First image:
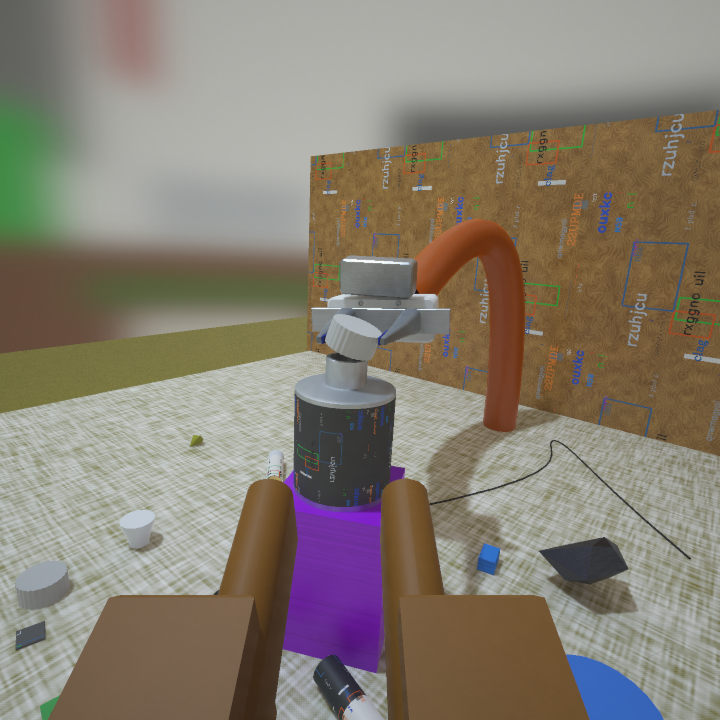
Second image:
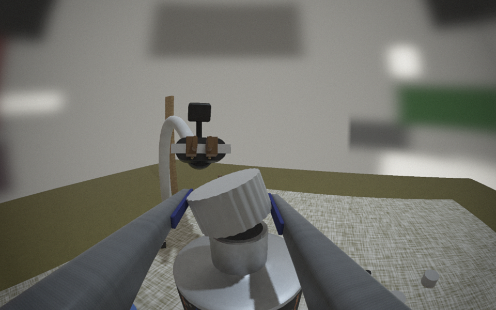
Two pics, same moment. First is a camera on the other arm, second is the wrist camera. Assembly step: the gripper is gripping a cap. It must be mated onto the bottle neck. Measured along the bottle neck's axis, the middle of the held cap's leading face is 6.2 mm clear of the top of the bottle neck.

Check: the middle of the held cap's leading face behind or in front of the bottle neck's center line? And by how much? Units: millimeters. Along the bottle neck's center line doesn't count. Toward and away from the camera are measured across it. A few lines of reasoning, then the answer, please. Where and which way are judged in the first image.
The first image: bottom at (348, 348), bottle neck at (347, 356)
The second image: bottom at (236, 216), bottle neck at (238, 227)
Let g be the gap along the axis, d the offset away from the first image's camera, and s the offset to the right in the first image
s ≈ 1.1 mm
In the first image it looks 6.2 mm out along the axis: 0.97 g + 0.24 d = 6.2
In the second image it looks 5.0 mm out along the axis: 0.87 g - 0.48 d - 0.12 s = 5.0
Solving: g = 6.2 mm, d = 0.6 mm
Answer: Behind, 0.6 mm

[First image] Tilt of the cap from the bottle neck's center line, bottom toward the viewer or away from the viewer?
Away

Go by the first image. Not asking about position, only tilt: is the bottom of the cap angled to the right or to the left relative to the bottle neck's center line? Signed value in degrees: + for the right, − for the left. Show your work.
Bottom at (348, 348)
10 mm back along its center line: (354, 335)
If it were straight, that would be at (349, 334)
The difference has a component of 4.5 px to the right
At about 1.44 px/mm, that's 4.5 / 1.44 = 3.1 mm
Its upper end leans asin(3.1 / 10) = 18° that way, so its bottom points to the left
Answer: -18
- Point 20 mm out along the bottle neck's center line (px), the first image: (348, 328)
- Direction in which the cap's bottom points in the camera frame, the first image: [-0.36, 0.86, 0.35]
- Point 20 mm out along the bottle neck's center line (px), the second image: (237, 189)
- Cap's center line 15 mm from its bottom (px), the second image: (224, 188)
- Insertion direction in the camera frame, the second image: [0.00, 0.99, 0.15]
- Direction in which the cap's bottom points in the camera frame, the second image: [0.34, 0.93, 0.11]
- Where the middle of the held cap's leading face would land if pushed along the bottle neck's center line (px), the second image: (236, 227)
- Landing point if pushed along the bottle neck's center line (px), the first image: (348, 356)
